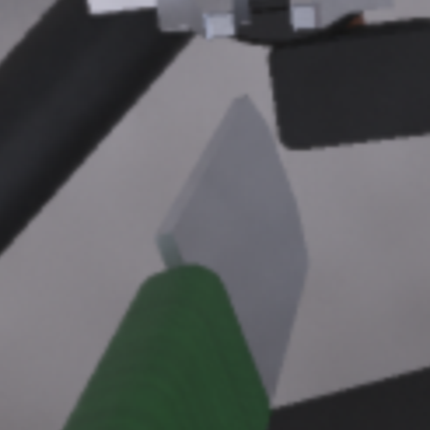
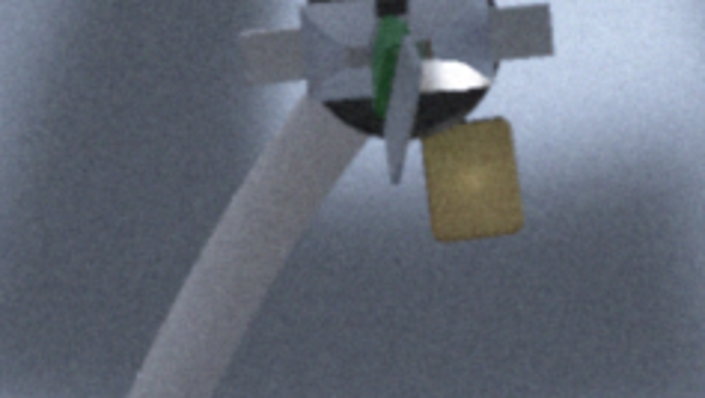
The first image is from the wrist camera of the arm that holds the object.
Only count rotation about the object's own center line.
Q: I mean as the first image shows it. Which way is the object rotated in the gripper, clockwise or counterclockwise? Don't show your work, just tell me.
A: Counterclockwise
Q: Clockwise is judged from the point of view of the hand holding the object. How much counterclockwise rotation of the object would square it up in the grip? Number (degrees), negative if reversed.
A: -17
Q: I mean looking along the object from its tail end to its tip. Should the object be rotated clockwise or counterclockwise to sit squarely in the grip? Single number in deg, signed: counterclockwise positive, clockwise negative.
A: -17
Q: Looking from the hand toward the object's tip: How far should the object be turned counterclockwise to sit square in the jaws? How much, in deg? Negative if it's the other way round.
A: -17
